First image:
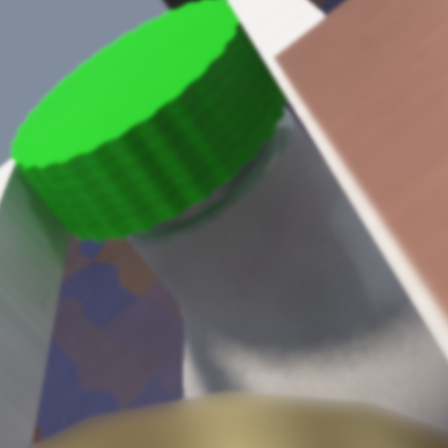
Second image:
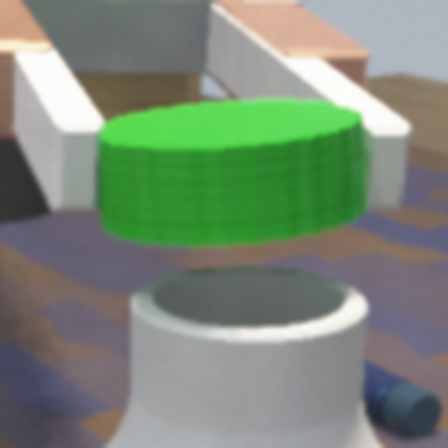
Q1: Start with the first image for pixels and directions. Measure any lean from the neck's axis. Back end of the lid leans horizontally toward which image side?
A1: Right
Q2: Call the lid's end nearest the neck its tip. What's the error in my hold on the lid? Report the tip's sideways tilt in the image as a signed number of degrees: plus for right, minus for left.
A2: -3°
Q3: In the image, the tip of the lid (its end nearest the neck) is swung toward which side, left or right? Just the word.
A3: left
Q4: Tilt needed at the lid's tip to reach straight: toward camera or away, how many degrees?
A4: Toward, 4°
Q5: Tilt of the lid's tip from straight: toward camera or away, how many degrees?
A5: Away, 4°
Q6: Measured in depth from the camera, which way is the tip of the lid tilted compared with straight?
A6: Away from the camera
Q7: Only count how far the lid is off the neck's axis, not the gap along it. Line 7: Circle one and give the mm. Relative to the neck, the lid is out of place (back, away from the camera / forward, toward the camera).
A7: Forward, toward the camera, 12.2 mm
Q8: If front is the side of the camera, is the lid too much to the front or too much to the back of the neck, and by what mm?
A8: Too much to the front, 12.2 mm.
